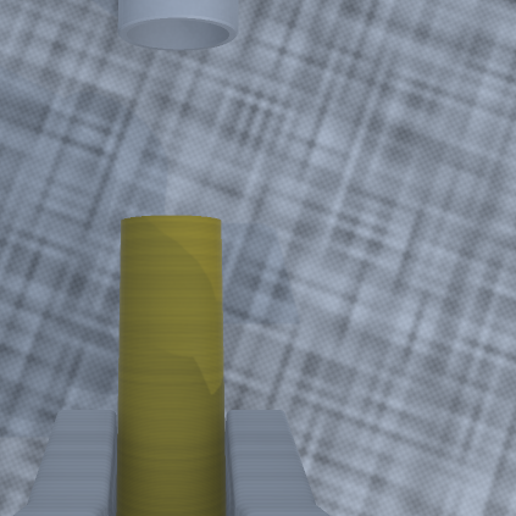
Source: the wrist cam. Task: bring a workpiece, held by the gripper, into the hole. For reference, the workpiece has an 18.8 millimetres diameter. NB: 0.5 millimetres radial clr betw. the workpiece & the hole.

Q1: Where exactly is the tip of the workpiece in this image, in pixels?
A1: (171, 221)
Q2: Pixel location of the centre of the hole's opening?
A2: (178, 35)
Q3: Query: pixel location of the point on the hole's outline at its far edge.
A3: (177, 49)
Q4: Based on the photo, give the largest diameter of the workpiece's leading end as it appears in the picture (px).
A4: 100
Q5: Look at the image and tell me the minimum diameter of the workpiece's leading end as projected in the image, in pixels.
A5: 12
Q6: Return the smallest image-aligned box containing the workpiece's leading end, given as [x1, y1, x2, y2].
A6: [120, 215, 221, 226]
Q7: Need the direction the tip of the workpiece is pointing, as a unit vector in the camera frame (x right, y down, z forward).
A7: [0.00, -0.98, 0.21]
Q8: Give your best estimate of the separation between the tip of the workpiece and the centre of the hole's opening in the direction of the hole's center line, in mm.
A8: 36
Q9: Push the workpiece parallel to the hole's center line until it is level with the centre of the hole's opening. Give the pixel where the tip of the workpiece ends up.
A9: (172, 35)
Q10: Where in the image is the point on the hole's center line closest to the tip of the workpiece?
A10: (177, 221)
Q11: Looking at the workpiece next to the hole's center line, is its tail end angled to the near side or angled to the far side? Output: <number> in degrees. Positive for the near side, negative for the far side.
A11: 7
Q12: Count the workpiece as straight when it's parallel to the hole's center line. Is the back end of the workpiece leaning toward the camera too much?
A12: Yes
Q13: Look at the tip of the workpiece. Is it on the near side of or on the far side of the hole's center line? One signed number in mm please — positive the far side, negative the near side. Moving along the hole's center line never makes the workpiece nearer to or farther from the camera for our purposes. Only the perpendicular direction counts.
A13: 0
